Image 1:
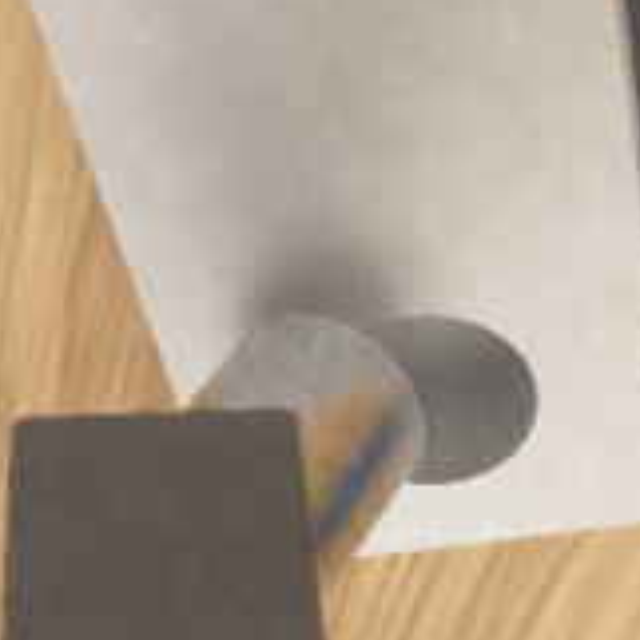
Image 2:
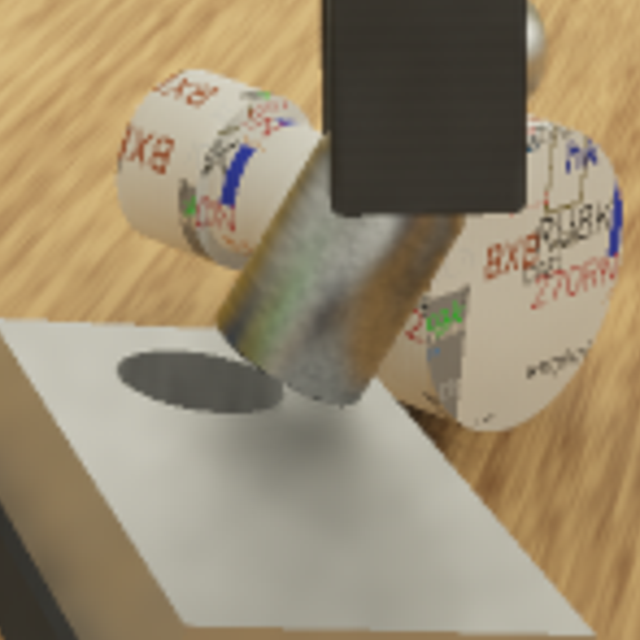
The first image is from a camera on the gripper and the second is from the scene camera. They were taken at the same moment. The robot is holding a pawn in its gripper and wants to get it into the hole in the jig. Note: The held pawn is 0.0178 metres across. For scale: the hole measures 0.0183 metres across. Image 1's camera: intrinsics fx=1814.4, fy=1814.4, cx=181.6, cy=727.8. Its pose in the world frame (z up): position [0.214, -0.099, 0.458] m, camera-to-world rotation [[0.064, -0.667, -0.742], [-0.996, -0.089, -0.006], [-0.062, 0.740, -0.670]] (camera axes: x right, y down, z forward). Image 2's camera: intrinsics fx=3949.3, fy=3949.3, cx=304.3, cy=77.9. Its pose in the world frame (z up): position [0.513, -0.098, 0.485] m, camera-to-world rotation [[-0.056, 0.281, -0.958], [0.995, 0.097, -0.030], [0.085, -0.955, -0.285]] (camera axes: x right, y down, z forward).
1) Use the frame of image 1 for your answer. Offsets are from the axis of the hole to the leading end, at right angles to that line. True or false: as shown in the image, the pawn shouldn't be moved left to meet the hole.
True
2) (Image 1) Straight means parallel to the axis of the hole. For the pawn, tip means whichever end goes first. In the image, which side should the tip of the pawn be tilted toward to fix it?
Left
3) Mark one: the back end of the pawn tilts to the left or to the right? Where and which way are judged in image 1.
left
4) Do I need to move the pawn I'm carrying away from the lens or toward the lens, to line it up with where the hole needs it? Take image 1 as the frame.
I need to move it away from the lens.
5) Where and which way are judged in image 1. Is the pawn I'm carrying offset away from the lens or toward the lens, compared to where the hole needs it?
It's offset toward the lens.
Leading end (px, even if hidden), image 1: (327, 404)
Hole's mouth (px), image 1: (429, 403)
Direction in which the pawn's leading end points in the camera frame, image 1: [0.48, -0.67, 0.57]
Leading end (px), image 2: (285, 360)
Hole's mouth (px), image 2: (200, 381)
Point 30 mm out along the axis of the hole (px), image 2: (244, 114)
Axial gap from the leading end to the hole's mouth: 5 mm
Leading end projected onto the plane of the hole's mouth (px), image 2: (278, 401)
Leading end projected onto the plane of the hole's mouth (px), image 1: (332, 369)
